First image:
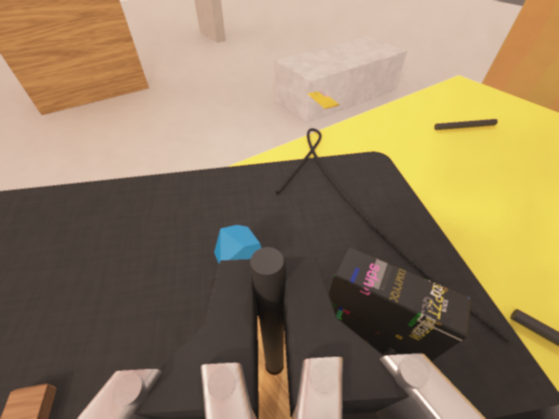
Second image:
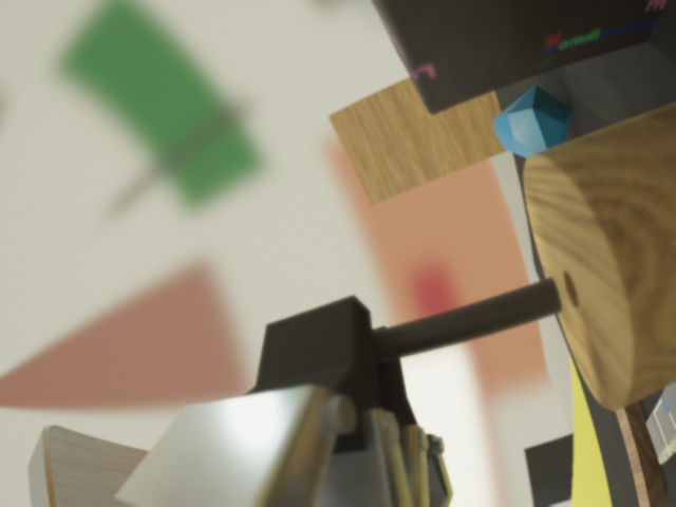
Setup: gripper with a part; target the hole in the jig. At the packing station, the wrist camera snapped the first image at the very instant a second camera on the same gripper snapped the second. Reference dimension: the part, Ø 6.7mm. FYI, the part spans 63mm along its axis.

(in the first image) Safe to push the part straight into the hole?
No. Swing the part's tail end 2° toward the bottom of the picture, pivoting on its tip. Then push it straight in.
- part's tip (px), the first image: (274, 361)
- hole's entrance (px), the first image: (274, 364)
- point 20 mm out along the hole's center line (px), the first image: (274, 347)
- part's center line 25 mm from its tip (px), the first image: (272, 334)
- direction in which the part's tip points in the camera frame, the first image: [0.02, 0.70, 0.72]
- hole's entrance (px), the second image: (570, 289)
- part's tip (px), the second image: (556, 294)
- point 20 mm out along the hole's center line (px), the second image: (470, 325)
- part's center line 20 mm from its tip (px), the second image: (454, 326)
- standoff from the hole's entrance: 3.0 mm
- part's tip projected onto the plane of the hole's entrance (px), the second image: (570, 288)
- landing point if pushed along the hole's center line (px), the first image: (274, 364)
